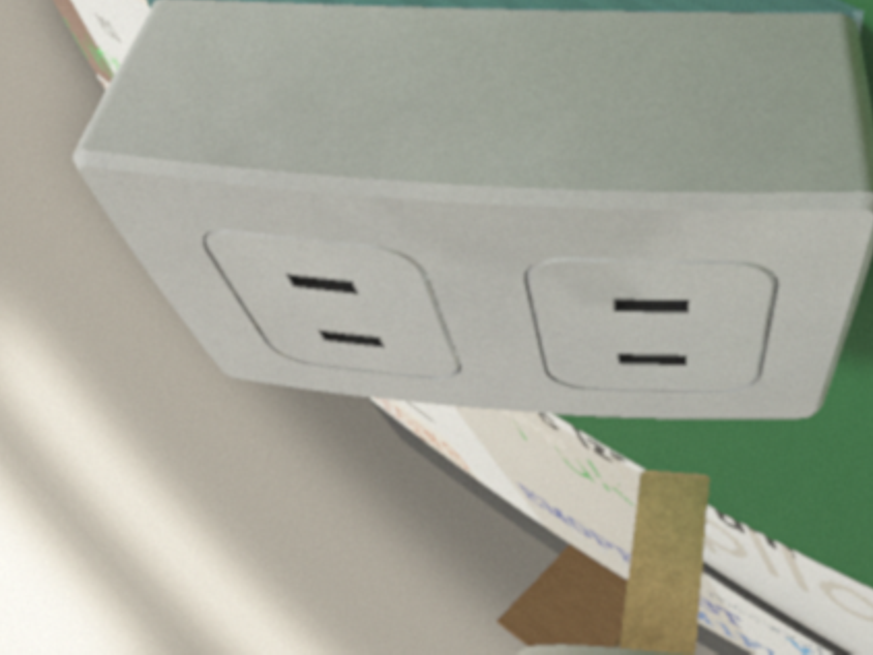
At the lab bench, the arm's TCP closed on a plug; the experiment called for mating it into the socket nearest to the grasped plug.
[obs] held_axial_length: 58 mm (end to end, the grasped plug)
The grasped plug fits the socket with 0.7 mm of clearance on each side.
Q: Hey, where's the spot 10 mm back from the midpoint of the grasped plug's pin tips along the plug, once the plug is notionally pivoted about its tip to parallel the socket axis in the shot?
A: [668, 589]

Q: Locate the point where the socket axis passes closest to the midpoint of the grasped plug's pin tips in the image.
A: [644, 490]

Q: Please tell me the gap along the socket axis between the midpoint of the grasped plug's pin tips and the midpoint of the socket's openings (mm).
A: 17.9 mm

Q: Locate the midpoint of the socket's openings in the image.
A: [651, 334]

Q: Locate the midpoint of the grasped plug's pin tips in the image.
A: [671, 494]

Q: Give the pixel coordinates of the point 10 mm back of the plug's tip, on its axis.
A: [662, 589]

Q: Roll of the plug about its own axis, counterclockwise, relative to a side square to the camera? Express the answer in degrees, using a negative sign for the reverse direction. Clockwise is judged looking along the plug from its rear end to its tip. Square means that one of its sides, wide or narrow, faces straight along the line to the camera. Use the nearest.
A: -1

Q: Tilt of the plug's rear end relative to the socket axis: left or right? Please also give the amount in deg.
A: left, 3°

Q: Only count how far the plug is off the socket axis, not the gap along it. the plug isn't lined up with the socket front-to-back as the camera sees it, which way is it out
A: back, away from the camera

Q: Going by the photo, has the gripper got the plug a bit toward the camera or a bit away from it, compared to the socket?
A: A bit away from the camera, 0.9 mm.

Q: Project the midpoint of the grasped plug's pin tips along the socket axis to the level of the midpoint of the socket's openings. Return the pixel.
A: [676, 338]
